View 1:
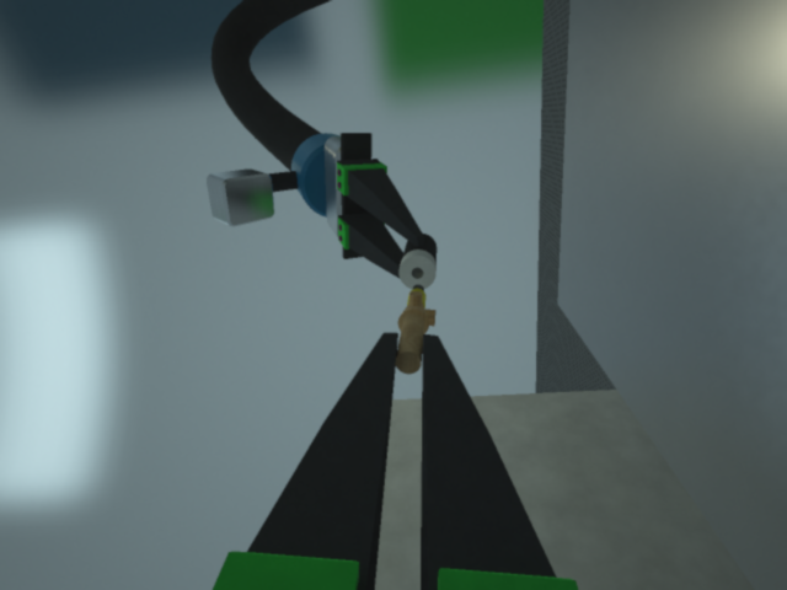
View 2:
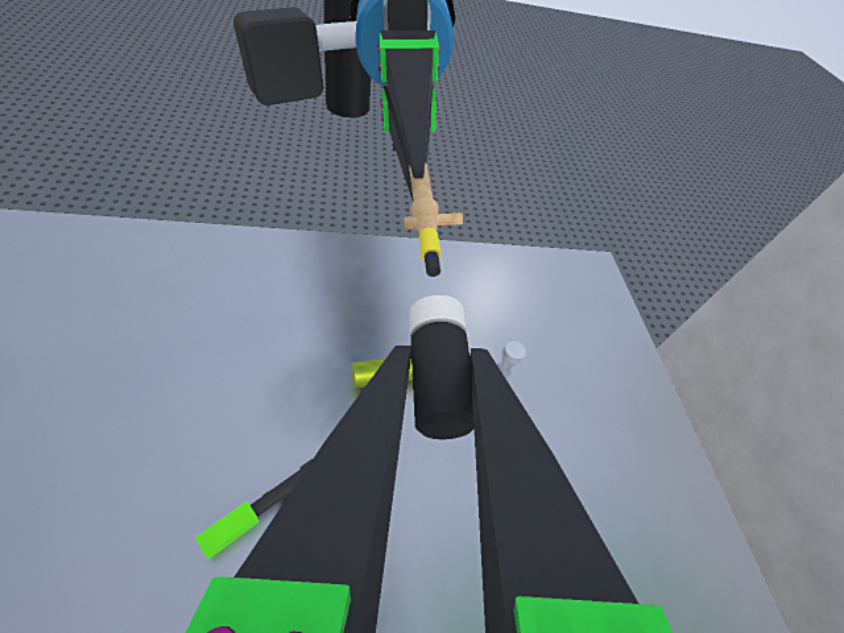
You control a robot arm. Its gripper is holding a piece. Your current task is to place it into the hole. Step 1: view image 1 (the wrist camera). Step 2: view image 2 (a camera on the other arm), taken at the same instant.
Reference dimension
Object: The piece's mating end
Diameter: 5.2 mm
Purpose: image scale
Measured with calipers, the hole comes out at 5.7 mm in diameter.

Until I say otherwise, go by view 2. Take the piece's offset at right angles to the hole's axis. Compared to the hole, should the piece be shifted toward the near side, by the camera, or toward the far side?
Toward the near side, 1.4 mm.
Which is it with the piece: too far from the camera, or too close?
Too far from the camera, 1.4 mm.
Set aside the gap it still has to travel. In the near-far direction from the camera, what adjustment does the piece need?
Move it nearer the camera.
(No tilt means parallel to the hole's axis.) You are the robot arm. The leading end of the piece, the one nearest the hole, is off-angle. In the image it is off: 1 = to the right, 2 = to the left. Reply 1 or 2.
1
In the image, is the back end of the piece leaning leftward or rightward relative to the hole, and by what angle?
Leftward, 2°
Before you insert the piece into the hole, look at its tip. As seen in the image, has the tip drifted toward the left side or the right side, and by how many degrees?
The right side, 2 degrees
